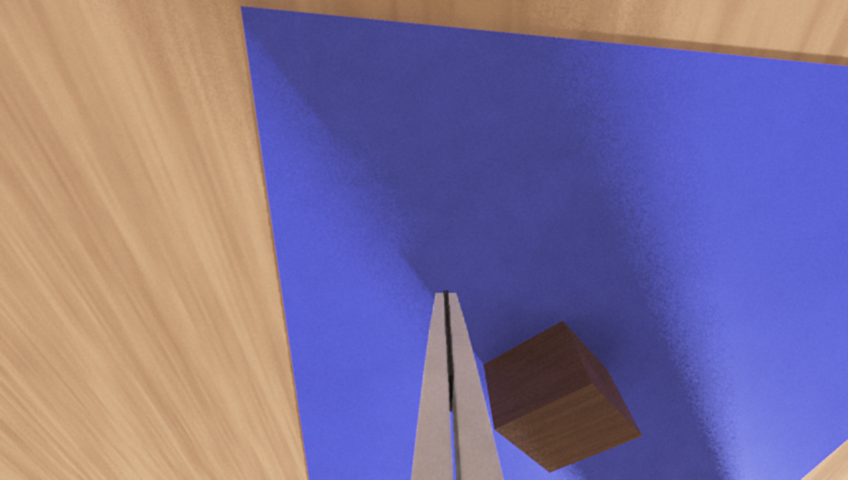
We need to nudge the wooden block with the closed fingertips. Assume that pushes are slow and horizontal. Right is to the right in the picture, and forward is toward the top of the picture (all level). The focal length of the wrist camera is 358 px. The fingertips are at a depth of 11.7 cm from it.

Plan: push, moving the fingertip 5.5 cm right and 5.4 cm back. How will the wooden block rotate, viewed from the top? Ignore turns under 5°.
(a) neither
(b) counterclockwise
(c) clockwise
c
